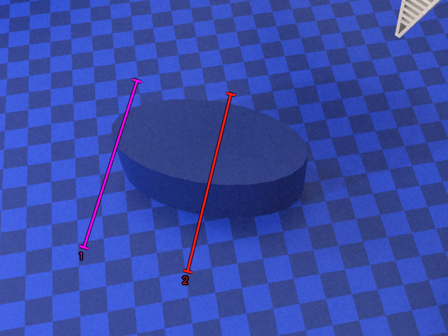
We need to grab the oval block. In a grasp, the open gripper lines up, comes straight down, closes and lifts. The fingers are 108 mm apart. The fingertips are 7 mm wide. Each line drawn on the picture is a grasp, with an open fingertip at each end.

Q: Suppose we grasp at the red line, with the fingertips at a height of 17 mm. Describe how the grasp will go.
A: It's held firmly, and lifts cleanly.
